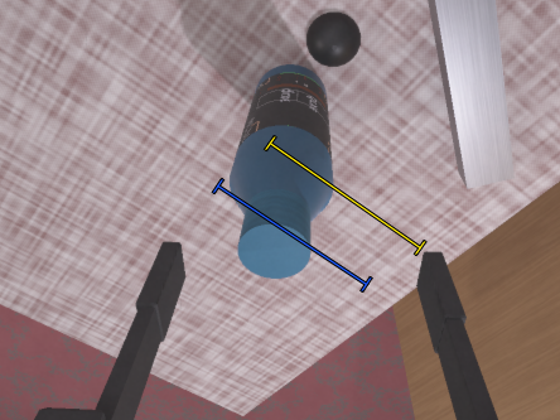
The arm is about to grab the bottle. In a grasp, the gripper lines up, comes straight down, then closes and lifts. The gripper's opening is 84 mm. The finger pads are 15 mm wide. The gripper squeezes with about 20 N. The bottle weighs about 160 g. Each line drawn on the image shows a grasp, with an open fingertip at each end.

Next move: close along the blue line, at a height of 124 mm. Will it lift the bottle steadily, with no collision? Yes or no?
Yes
